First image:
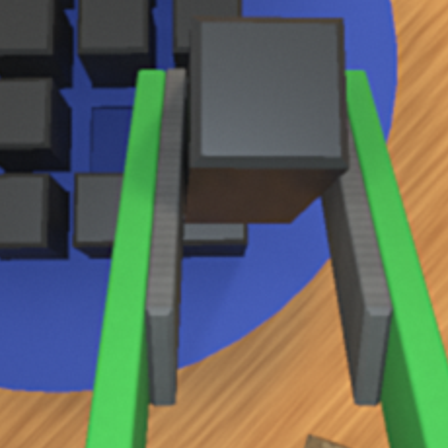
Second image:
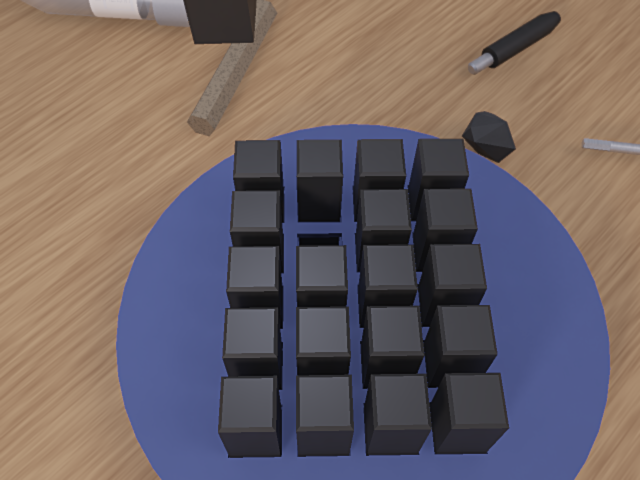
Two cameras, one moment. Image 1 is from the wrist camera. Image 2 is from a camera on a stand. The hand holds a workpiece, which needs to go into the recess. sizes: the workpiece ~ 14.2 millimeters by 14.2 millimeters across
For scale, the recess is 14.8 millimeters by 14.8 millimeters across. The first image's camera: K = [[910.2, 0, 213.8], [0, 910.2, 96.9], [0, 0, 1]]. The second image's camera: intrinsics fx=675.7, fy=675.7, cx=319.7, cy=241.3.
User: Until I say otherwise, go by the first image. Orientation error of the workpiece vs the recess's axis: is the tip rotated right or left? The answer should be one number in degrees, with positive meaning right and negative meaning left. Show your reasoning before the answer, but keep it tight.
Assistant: Tip at x=236, y=172
30 mm back along its center line: x=255, y=123
If it were straight, that would be at x=243, y=124
The difference has a component of 12.3 px right
At about 9.54 px/mm, that's 12.3 / 9.54 = 1.3 mm
Its back end leans asin(1.3 / 30) = 2° that way, so its tip points left
=> -2
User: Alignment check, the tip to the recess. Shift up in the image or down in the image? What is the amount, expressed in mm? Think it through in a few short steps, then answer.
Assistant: Tip at x=236, y=172, recess at x=123, y=138
Gap along the axis ≈ 75.8 mm
Pushed straight in, it lands at x=228, y=231
Its miss has a component of 93.1 px down in the image
Scale that way ≈ 4.51 px/mm
Offset = 93.1 / 4.51 = 20.6 mm
=> 20.6 mm up
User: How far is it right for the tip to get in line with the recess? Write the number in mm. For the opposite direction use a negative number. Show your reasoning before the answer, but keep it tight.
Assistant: Tip at x=236, y=172, recess at x=123, y=138
Gap along the axis ≈ 75.8 mm
Pushed straight in, it lands at x=228, y=231
Its miss has a component of 105.2 px right
Scale that way ≈ 4.54 px/mm
Offset = 105.2 / 4.54 = 23.2 mm
=> -23.2
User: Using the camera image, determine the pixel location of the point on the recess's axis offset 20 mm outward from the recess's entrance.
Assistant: x=114, y=118
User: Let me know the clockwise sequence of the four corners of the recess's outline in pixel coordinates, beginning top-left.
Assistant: x=91, y=106, x=157, y=105, x=157, y=170, x=90, y=171
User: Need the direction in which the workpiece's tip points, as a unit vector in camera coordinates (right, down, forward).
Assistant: [-0.04, 0.25, 0.97]
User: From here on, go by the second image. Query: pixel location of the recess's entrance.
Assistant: x=319, y=252
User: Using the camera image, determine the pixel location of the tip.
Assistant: x=226, y=25
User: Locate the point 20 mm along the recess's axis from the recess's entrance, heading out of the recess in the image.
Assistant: x=320, y=220
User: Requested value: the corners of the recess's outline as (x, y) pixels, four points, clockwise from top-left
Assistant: x=297, y=233, x=341, y=233, x=343, y=272, x=297, y=273
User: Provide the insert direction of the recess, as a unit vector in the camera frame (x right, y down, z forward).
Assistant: [-0.01, 0.50, 0.86]
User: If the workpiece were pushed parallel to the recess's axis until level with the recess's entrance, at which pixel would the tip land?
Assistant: x=251, y=199
